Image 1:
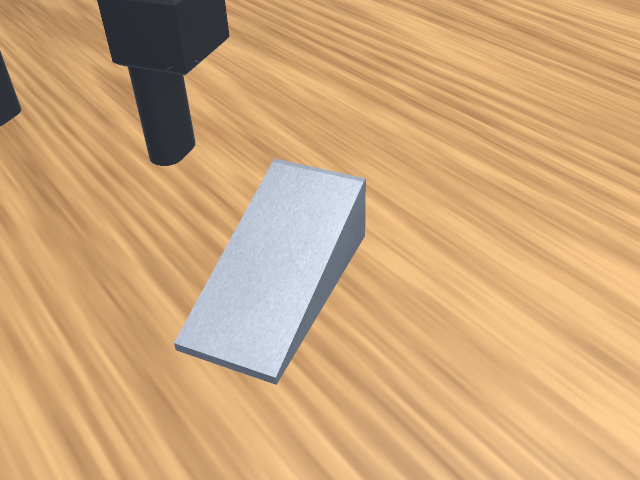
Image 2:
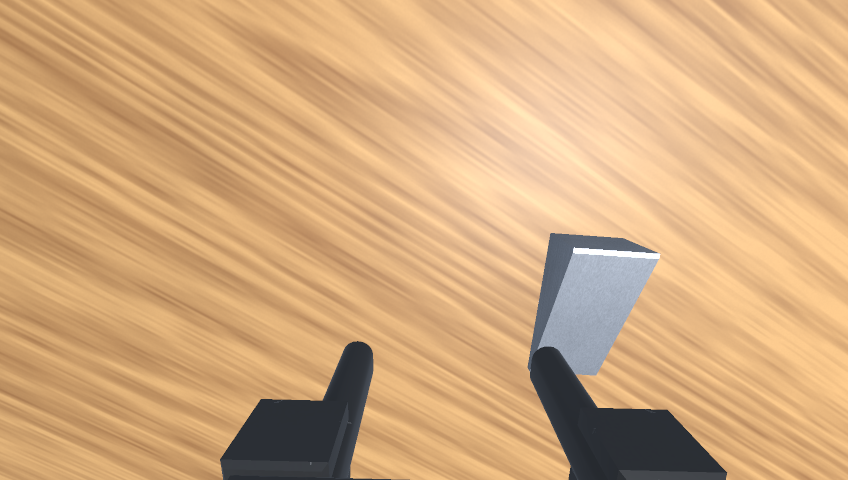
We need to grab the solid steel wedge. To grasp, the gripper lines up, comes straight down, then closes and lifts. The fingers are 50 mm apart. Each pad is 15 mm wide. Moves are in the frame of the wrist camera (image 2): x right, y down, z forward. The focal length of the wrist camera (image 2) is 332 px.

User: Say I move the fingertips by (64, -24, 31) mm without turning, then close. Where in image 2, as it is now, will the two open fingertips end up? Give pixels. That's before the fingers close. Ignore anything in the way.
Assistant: (540, 276) and (662, 279)

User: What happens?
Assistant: It's held firmly, and lifts cleanly.

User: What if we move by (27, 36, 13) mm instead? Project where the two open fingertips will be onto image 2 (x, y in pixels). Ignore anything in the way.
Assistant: (454, 450) and (594, 454)

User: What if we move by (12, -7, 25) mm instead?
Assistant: (413, 320) and (540, 324)
